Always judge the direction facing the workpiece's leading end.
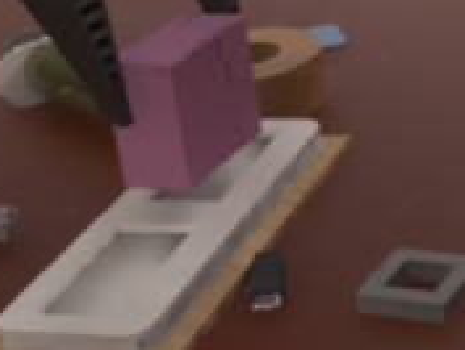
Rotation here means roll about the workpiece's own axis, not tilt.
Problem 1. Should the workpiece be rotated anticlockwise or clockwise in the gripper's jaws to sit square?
Anticlockwise
